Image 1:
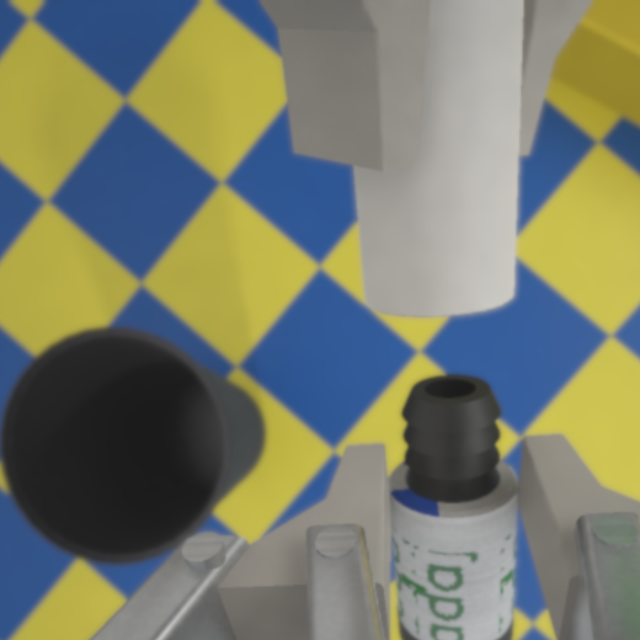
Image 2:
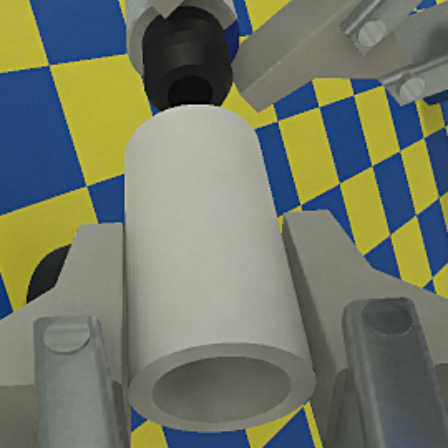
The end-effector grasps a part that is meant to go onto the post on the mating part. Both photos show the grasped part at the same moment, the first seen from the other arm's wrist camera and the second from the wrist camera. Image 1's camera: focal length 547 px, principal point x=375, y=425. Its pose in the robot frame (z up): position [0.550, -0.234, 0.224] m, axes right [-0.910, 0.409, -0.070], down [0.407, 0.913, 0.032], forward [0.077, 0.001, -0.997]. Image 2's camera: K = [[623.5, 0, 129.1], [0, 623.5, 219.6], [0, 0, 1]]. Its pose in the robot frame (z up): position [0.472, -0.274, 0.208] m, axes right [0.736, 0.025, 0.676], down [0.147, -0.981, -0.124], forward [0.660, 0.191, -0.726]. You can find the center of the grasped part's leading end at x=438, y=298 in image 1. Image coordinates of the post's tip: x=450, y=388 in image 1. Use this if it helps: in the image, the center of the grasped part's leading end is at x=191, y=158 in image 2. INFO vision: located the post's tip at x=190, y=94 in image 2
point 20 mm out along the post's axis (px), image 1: x=447, y=246
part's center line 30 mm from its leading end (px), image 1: x=430, y=39
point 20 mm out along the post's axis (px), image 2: x=201, y=179
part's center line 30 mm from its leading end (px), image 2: x=212, y=325
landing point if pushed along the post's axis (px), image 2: x=185, y=106
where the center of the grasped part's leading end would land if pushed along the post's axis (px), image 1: x=440, y=383
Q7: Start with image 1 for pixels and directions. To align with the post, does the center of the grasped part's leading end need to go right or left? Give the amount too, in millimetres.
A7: right, 1.4 mm
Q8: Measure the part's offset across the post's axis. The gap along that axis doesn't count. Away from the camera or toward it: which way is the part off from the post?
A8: away
